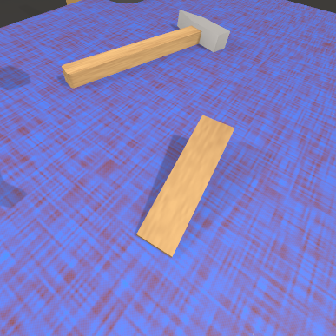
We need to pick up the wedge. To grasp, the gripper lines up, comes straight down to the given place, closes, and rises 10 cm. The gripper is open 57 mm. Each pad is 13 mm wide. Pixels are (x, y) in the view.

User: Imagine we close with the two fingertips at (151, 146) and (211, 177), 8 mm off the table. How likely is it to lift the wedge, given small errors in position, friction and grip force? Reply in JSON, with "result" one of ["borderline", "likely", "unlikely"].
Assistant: {"result": "borderline"}
